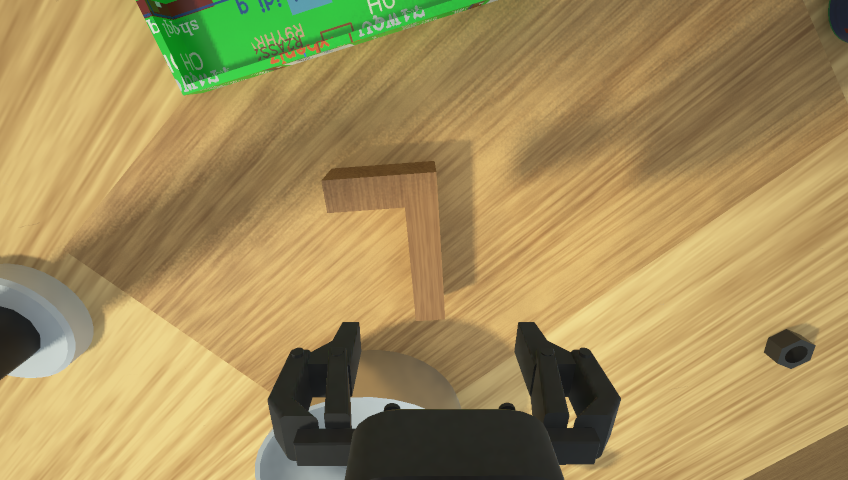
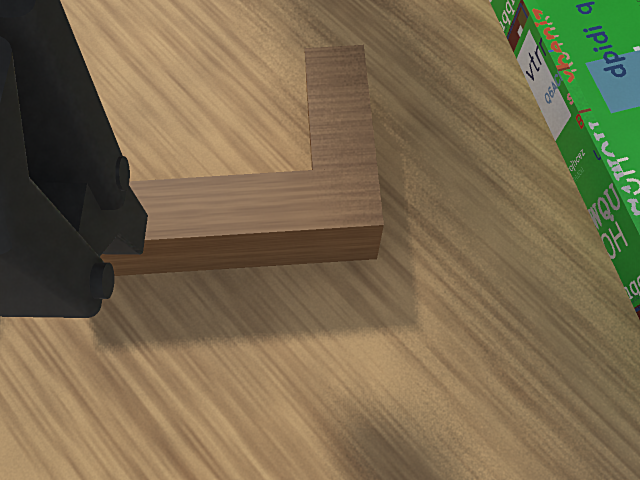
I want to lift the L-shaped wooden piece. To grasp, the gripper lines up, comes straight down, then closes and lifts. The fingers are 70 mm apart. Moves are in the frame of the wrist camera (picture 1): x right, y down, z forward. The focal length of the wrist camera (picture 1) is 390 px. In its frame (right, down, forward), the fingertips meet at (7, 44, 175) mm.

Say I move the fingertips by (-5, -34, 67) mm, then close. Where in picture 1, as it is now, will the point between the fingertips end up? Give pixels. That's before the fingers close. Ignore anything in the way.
(427, 255)

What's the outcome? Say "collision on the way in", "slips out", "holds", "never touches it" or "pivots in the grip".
never touches it
